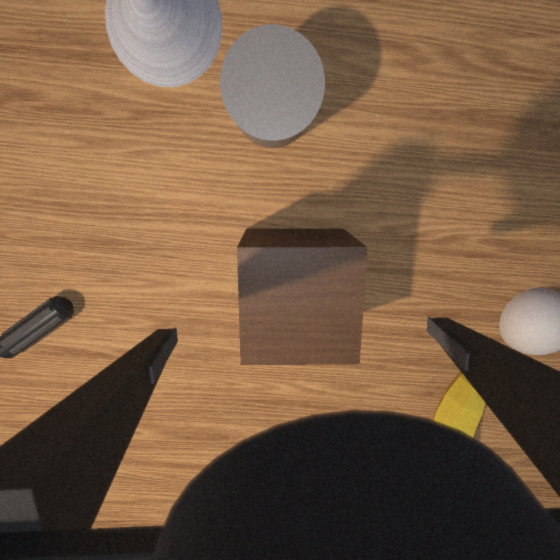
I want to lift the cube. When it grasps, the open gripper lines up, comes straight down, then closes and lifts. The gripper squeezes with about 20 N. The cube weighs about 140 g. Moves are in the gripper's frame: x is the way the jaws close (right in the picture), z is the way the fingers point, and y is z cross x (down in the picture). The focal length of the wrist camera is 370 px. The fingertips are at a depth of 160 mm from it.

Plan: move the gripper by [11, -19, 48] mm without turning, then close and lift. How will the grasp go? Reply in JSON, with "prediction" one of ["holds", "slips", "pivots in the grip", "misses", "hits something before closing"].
{"prediction": "holds"}

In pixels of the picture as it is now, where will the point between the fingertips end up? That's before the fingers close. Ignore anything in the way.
[314, 260]
